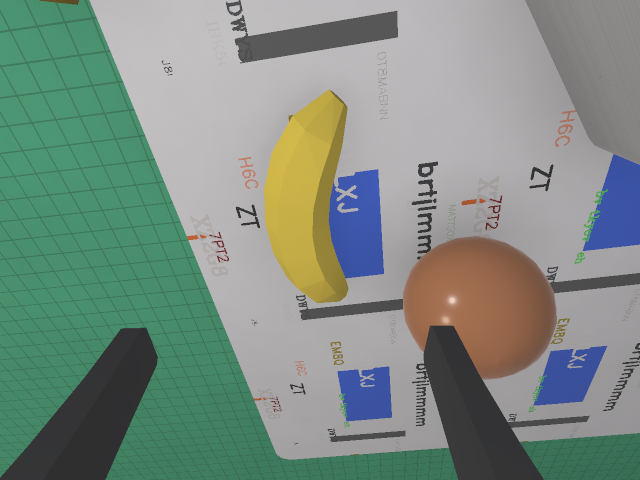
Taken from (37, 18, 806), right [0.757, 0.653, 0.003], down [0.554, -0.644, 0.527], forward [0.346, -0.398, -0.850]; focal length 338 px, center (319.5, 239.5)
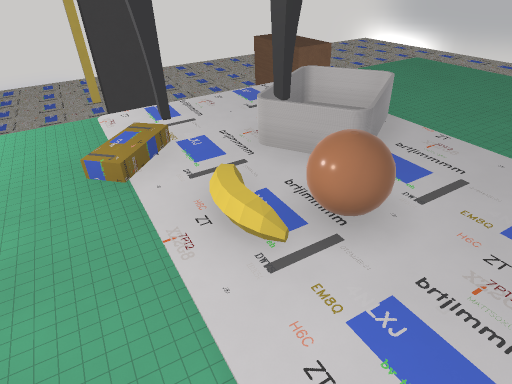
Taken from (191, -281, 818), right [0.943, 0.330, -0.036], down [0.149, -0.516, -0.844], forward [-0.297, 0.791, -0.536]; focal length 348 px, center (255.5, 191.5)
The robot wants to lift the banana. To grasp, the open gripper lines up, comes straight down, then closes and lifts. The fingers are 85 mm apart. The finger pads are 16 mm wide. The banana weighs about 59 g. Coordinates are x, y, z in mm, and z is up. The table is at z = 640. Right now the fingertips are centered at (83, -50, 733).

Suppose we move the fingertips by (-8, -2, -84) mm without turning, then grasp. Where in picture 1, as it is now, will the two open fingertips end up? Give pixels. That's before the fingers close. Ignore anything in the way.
(204, 209) and (369, 208)

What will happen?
It's held firmly, and lifts cleanly.
